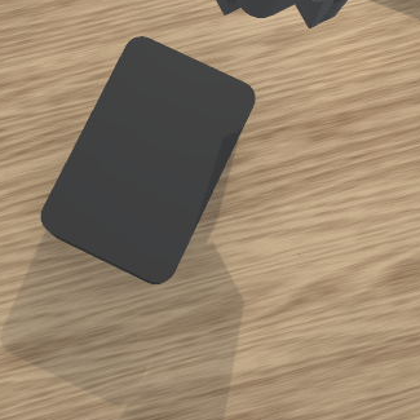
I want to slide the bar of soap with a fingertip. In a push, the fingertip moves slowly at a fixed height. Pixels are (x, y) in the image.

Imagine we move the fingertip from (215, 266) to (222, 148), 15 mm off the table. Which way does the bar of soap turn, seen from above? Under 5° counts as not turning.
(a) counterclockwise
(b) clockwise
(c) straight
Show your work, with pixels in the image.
In the image, it goes mostly up.
The center of mass is at (148, 163).
The push's line passes right of the center of mass.
Pushing up, right of the center of mass, turns it counterclockwise.
Answer: a
